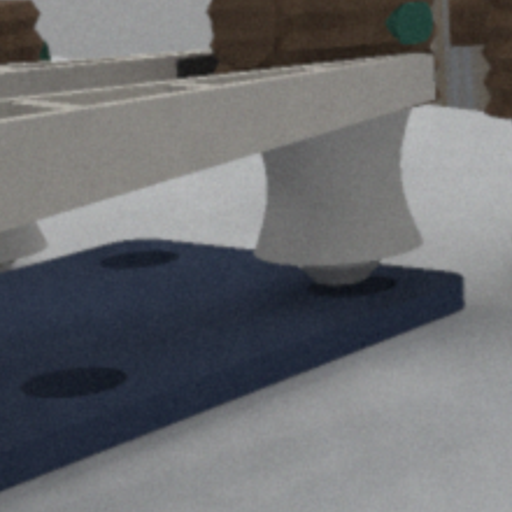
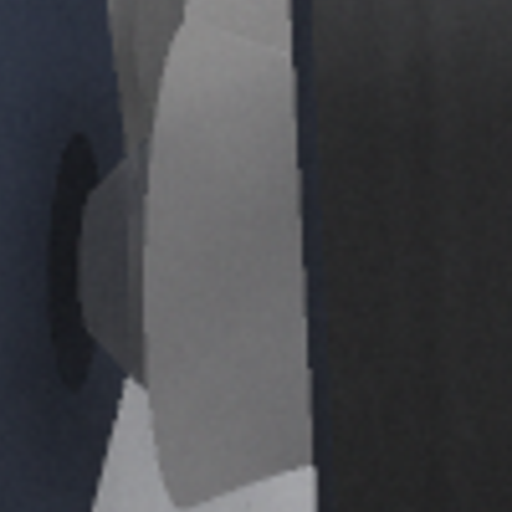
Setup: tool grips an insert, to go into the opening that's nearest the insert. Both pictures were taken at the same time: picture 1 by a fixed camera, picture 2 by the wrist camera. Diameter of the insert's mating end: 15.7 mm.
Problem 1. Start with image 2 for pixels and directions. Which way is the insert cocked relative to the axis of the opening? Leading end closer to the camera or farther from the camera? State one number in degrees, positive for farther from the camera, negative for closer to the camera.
0
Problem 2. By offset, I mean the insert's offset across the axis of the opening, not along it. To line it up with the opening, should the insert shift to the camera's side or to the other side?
the other side
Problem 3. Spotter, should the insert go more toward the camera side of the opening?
No
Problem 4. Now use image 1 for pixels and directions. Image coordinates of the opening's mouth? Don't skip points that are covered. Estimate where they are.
[352, 285]
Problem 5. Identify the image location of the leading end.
[341, 278]
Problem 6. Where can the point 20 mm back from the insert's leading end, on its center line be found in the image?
[332, 164]
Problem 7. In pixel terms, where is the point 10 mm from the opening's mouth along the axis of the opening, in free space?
[348, 229]
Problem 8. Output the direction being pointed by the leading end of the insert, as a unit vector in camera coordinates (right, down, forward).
[0.07, 0.94, 0.34]
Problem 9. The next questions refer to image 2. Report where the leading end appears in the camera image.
[94, 262]
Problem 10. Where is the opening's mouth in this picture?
[77, 262]
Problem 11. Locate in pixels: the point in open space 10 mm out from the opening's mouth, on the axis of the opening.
[240, 262]
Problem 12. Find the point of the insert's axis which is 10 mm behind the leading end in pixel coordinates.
[260, 262]
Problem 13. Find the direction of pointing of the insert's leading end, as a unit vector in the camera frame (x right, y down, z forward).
[-1.00, 0.00, 0.00]
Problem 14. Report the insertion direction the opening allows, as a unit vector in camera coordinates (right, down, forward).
[-1.00, 0.00, 0.00]
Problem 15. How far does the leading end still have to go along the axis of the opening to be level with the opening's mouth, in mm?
1 mm
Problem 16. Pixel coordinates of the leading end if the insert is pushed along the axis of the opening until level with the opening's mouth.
[70, 262]
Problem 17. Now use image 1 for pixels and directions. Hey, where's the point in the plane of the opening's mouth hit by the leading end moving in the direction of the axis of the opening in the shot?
[341, 287]
